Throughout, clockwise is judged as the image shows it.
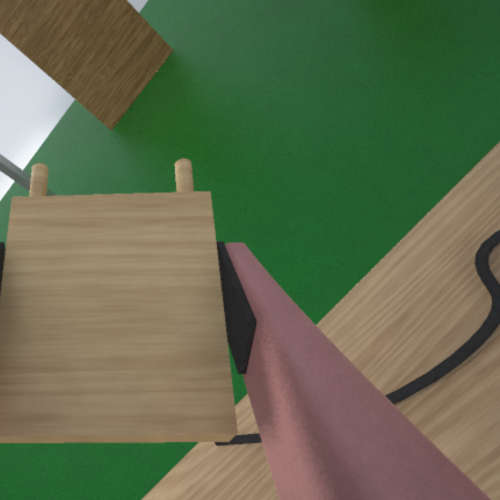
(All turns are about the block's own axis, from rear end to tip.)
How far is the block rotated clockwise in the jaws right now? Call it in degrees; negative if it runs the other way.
-2.8
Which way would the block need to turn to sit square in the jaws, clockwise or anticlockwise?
Clockwise
